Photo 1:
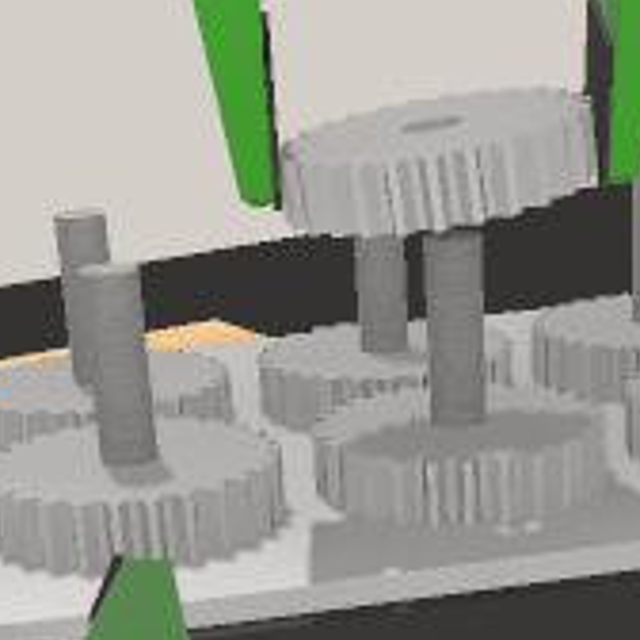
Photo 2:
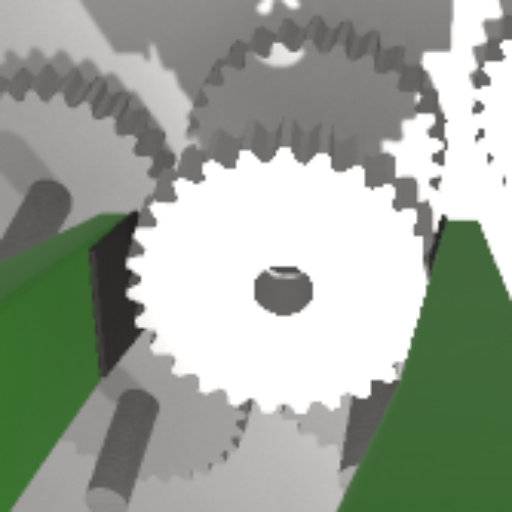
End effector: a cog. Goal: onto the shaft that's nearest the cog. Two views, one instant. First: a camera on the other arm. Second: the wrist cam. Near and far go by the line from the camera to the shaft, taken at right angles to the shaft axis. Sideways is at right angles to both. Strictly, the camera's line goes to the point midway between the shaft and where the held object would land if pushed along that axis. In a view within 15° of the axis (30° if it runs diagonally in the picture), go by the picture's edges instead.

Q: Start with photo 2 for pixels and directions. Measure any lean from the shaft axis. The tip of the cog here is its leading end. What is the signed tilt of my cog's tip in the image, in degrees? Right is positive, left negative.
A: -5°
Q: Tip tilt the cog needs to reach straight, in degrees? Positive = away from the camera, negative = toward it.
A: -5°
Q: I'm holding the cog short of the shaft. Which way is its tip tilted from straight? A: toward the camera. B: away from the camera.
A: B
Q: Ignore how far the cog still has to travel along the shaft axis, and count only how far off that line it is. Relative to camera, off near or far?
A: Near
